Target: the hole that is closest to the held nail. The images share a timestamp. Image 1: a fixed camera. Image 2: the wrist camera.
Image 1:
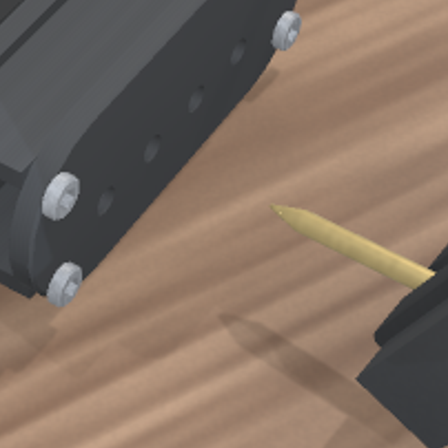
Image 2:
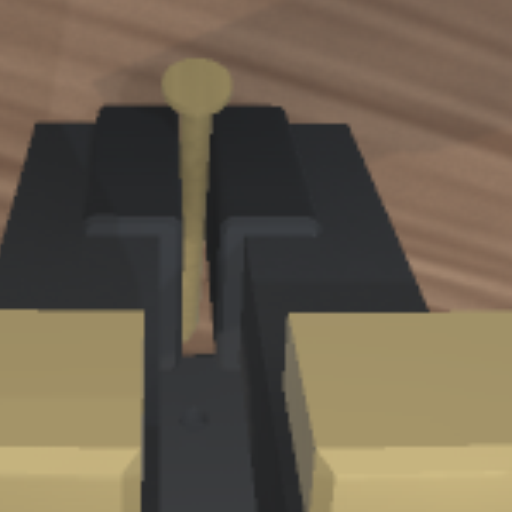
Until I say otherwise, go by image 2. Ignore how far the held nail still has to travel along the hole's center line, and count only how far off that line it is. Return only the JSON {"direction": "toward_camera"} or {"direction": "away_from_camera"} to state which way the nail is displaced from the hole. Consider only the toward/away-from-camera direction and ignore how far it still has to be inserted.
{"direction": "away_from_camera"}
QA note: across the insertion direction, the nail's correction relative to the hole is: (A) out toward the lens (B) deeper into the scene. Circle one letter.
A
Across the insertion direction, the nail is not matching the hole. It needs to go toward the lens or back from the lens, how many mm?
Toward the lens, 1 mm.
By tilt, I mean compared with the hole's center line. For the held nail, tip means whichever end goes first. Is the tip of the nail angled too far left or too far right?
Too far left
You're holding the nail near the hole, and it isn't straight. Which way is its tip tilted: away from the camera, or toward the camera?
away
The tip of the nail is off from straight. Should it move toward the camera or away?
toward
